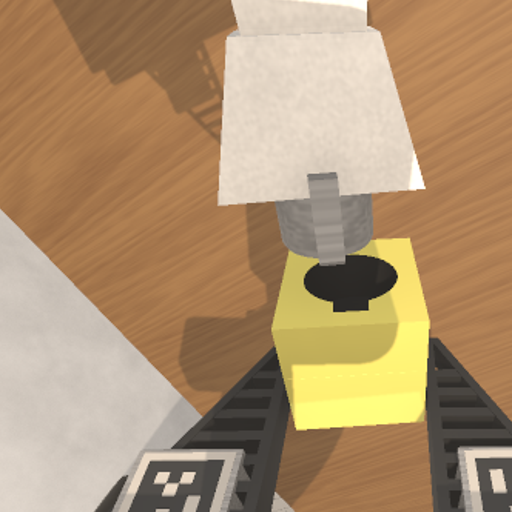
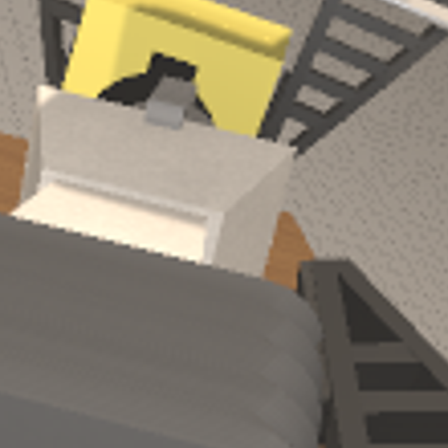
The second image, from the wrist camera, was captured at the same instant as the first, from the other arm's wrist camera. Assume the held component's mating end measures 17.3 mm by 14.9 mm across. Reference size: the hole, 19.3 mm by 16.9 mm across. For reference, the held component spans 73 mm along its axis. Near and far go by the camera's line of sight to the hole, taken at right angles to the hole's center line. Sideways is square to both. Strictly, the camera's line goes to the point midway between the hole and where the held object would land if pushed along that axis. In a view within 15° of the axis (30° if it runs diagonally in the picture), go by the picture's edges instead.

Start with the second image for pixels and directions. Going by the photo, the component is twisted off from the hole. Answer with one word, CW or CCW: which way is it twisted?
CCW
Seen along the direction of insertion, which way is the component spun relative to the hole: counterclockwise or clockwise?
It's spun counterclockwise.
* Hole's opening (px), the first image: x=350, y=277
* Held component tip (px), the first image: x=328, y=237
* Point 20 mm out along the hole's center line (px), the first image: x=340, y=159
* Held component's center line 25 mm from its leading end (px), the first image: x=306, y=53
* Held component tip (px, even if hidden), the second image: x=164, y=160
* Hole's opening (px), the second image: x=148, y=141
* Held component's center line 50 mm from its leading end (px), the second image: x=69, y=336
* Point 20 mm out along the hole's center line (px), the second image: x=119, y=188
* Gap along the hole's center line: 8.1 mm
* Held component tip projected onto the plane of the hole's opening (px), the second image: x=174, y=143
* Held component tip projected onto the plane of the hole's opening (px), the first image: x=333, y=280
